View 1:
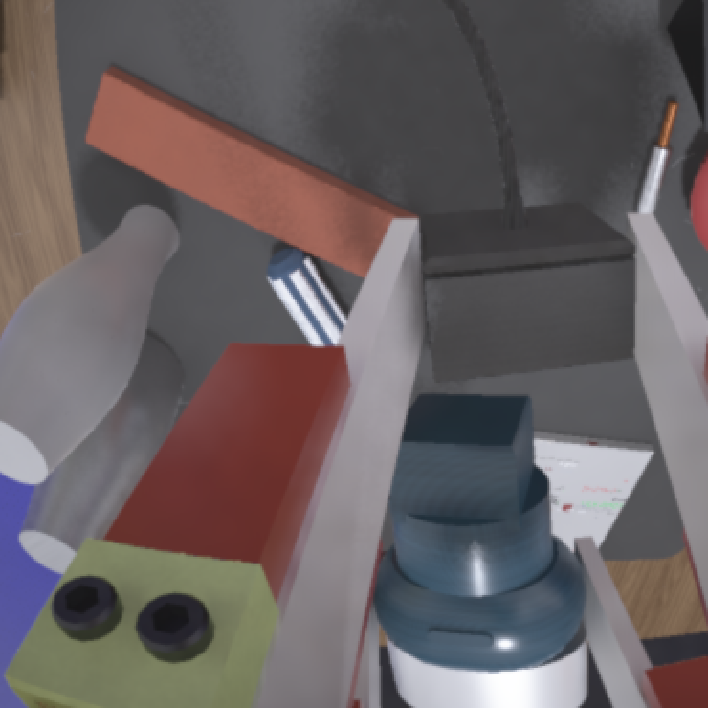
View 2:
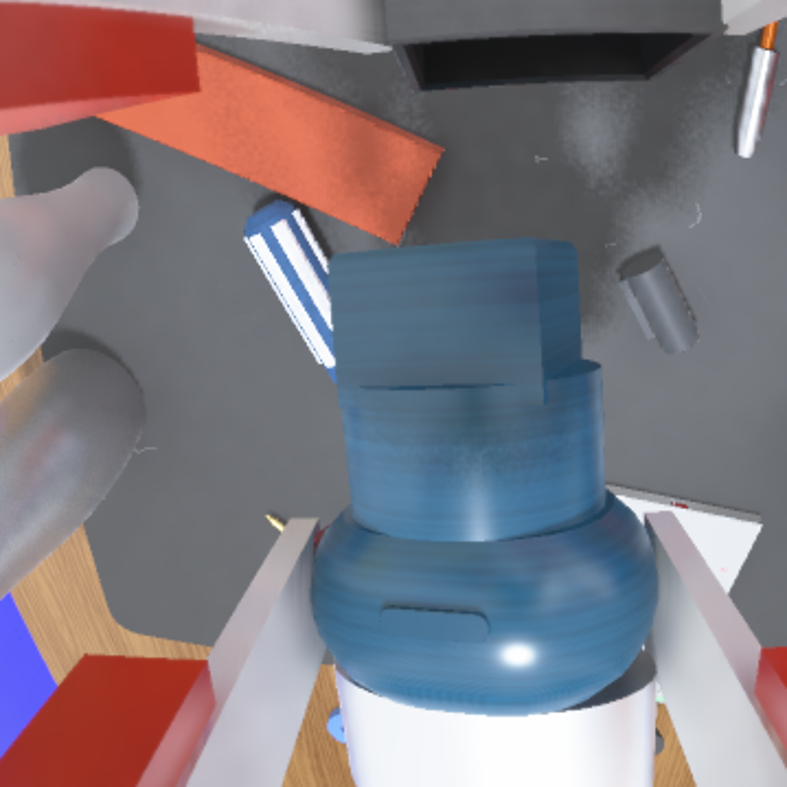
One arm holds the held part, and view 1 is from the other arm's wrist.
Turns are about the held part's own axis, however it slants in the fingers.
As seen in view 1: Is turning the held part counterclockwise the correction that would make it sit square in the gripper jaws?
Yes
